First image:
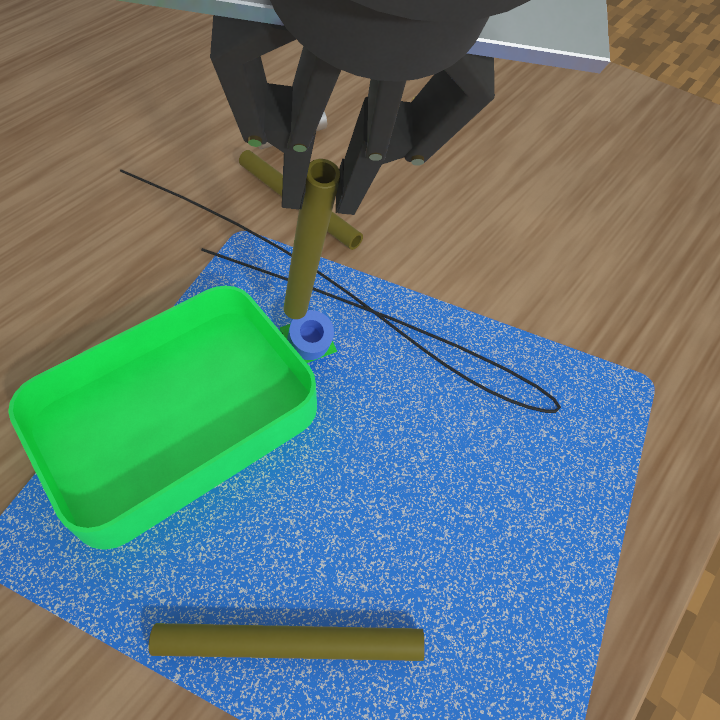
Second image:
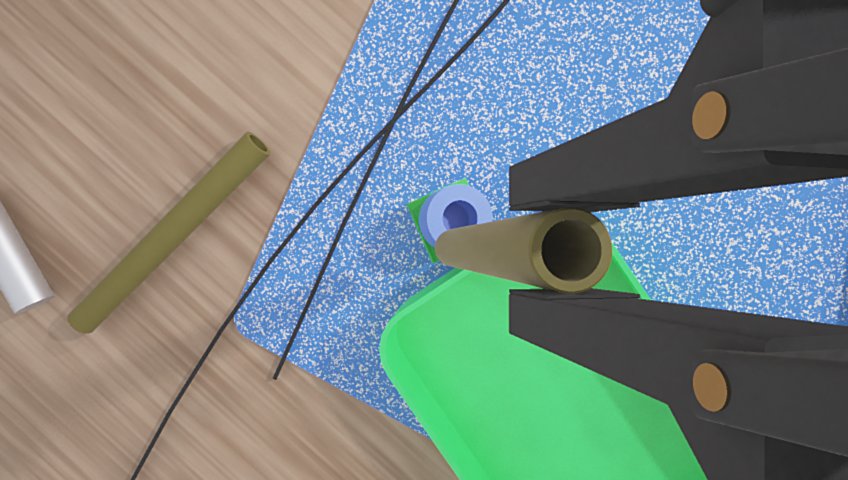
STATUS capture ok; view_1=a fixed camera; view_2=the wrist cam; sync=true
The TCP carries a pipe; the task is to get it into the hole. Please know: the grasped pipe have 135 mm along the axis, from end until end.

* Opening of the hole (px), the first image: (311, 331)
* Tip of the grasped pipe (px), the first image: (295, 308)
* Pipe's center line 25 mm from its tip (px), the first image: (299, 290)
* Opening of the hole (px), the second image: (460, 218)
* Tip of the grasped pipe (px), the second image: (453, 247)
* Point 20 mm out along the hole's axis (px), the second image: (472, 215)
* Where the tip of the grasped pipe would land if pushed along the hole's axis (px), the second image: (442, 247)
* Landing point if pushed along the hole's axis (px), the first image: (292, 318)
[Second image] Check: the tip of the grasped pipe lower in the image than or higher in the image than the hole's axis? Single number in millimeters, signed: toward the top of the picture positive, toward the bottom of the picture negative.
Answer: -12.7
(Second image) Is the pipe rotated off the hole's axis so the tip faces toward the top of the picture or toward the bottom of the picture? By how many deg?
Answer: 0°
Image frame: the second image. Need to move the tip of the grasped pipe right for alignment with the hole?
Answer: Yes
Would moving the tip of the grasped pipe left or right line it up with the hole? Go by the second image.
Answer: Right
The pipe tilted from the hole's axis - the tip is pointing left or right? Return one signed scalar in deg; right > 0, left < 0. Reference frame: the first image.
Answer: 1
